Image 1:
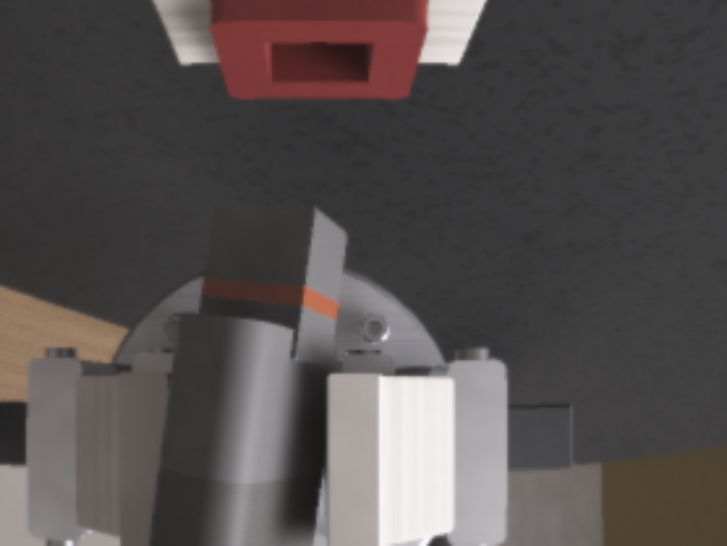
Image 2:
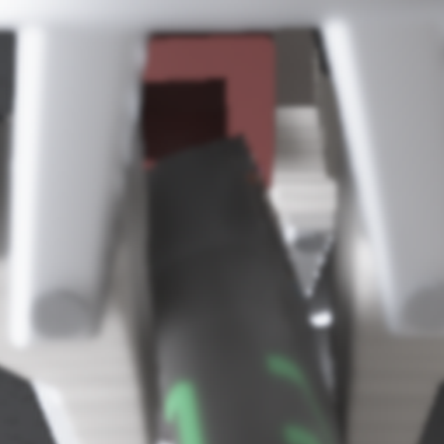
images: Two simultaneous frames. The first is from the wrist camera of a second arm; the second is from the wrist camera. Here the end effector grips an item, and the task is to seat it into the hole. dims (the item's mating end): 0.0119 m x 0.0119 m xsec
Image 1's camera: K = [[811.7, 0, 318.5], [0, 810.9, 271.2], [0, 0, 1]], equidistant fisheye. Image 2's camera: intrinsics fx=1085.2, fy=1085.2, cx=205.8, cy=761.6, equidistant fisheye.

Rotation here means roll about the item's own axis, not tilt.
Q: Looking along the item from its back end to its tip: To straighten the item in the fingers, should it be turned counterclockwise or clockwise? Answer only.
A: Clockwise
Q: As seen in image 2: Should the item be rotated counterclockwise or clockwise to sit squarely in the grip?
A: Clockwise
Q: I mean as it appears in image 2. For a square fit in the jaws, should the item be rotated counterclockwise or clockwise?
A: Clockwise
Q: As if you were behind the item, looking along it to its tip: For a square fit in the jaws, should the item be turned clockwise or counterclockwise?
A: Clockwise
